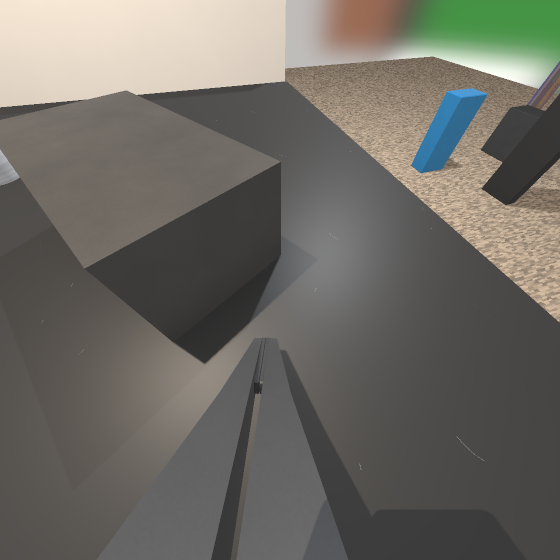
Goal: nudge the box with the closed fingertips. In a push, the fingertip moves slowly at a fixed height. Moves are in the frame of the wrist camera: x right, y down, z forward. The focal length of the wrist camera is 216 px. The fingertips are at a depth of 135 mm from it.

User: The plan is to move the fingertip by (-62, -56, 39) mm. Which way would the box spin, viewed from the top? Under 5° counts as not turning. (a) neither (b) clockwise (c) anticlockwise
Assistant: a
